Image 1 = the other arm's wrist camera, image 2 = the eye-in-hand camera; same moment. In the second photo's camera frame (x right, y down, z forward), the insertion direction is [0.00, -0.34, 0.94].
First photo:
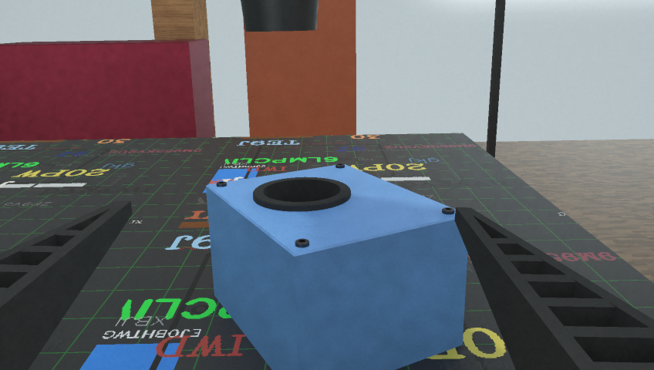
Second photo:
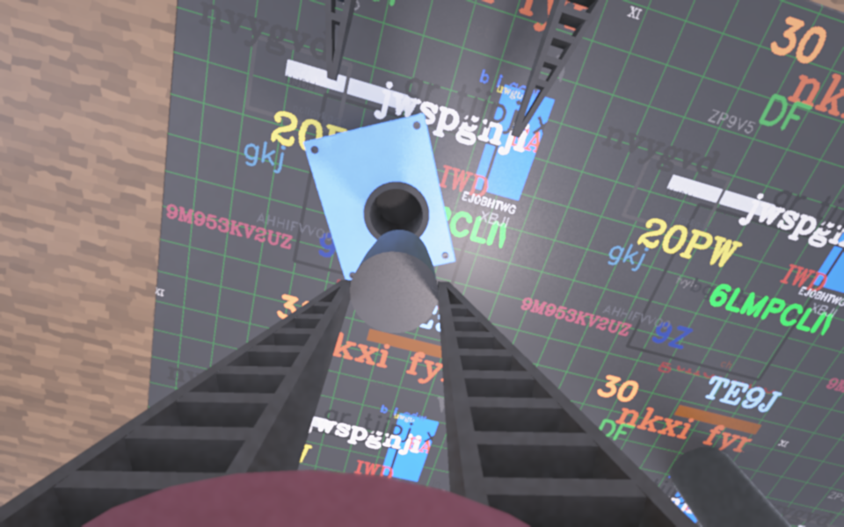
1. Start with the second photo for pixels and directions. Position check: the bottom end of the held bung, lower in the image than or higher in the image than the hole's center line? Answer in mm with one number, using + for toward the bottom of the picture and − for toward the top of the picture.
5.5
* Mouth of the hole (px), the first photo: (301, 189)
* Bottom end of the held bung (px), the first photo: (281, 30)
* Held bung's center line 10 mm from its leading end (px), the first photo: (279, 3)
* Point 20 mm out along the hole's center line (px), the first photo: (300, 141)
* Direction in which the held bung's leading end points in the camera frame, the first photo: [0.02, 0.96, 0.28]
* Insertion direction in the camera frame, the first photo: [0.02, 0.96, 0.28]
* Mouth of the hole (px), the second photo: (396, 215)
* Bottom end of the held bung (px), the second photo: (399, 258)
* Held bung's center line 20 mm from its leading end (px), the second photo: (397, 273)
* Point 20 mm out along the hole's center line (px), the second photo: (394, 223)
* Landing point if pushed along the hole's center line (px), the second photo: (404, 224)
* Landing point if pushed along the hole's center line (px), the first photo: (286, 187)
